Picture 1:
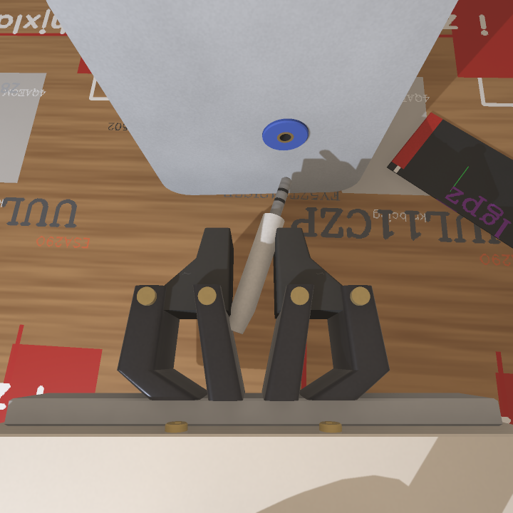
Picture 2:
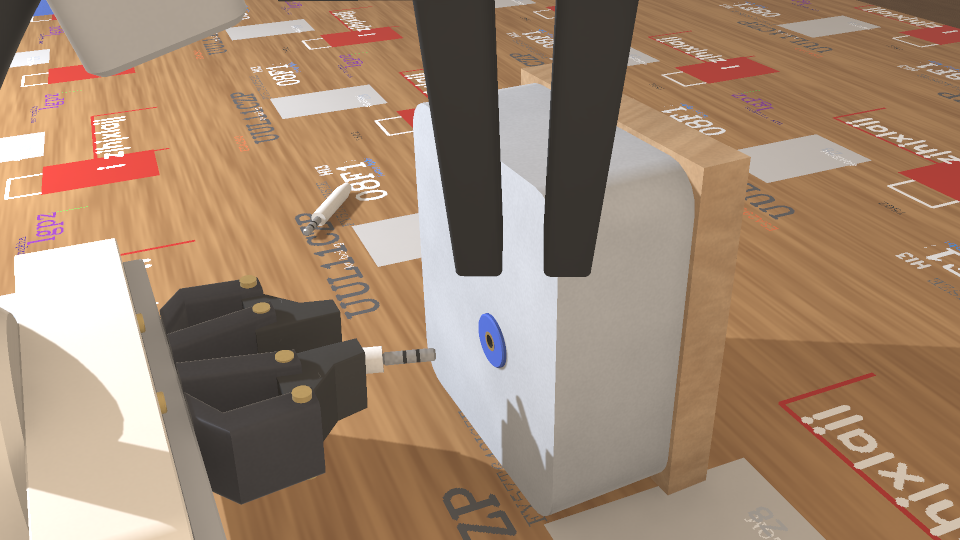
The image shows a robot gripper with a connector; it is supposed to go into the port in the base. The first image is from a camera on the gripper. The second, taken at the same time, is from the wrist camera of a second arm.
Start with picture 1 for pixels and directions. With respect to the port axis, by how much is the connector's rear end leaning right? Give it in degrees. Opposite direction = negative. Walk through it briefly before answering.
Tip at (287, 179)
30 mm back along its center line: (257, 266)
If it were straight, that would be at (290, 271)
The difference has a component of 32.4 px left
At about 3.4 px/mm, that's 32.4 / 3.4 = 9.5 mm
Its rear end leans asin(9.5 / 30) = 18° that way, so its tip points right
=> -18

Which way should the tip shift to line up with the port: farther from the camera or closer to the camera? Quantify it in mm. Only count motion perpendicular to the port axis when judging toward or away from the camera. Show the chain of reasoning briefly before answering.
Picture 1: tip at (287, 179), port at (285, 137)
Picture 2: tip at (435, 354), port at (489, 341)
Let g be the gap along the axis, d the offset away from picture 1's camera, and s the offset to the right in picture 1
s ≈ 0.1 mm
In picture 1 it looks 12.4 mm out along the axis: 0.81 g + 0.59 d = 12.4
In picture 2 it looks -0.8 mm across the axis (down is positive): 0.84 d + 0.54 s = -0.8
Solving: g = 16.0 mm, d = -1.0 mm
=> farther, 1.0 mm

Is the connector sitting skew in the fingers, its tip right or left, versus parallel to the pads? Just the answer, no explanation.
right
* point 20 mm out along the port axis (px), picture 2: (421, 361)
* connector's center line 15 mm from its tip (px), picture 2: (378, 359)
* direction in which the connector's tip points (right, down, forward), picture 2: [0.99, -0.08, 0.10]
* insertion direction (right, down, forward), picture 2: [0.90, -0.23, 0.37]
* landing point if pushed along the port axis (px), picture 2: (489, 338)
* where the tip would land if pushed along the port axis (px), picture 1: (285, 135)

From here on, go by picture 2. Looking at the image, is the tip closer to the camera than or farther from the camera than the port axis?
closer

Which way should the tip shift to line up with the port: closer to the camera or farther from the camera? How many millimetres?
farther, 0.7 mm
